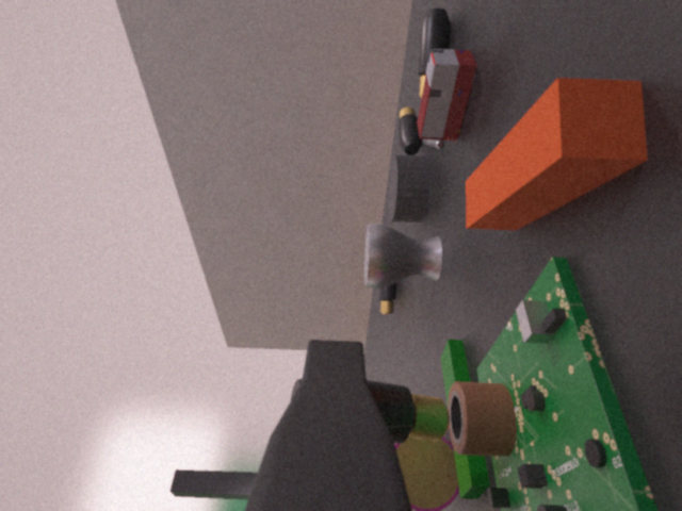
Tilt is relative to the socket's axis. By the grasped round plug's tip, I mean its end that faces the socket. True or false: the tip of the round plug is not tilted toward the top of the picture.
True
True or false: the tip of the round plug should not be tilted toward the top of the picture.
False
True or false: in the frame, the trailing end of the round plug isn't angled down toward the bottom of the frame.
True
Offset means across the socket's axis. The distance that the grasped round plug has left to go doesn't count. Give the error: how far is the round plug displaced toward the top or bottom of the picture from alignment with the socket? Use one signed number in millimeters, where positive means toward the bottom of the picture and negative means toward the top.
+1.0 mm
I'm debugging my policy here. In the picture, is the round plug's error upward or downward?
Downward
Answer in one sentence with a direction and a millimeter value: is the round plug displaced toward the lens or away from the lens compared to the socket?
It is displaced 4.1 mm toward the lens.
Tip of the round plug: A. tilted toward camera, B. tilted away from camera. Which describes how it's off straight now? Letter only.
B
